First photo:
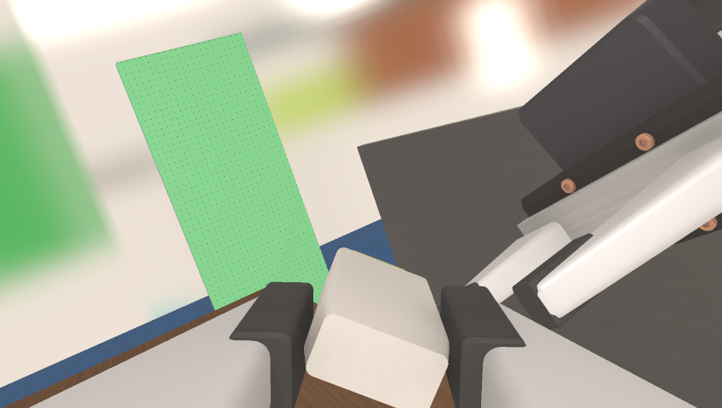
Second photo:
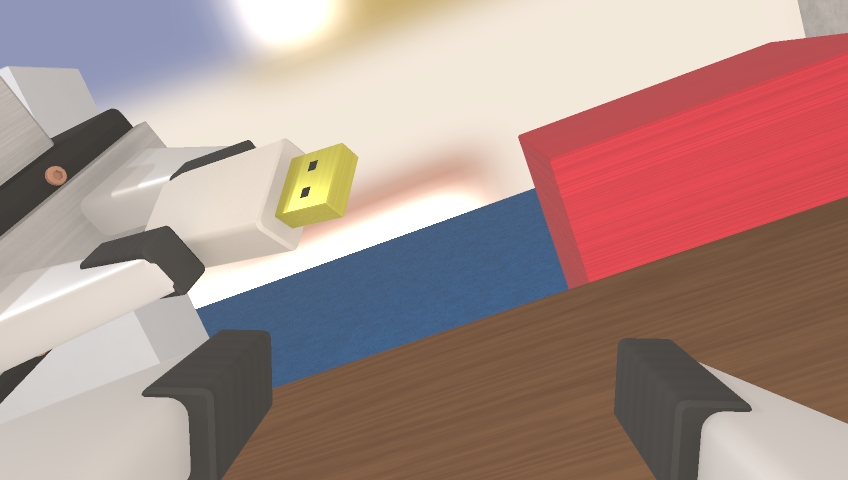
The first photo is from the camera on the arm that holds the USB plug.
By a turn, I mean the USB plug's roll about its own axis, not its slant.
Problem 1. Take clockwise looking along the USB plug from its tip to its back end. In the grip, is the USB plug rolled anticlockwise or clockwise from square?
Anticlockwise
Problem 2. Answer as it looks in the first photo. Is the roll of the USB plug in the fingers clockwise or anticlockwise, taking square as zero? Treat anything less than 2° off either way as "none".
Clockwise
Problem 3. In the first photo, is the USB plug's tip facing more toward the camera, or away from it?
Away
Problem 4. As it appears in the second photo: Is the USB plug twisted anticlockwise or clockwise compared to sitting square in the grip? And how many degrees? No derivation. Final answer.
21° anticlockwise
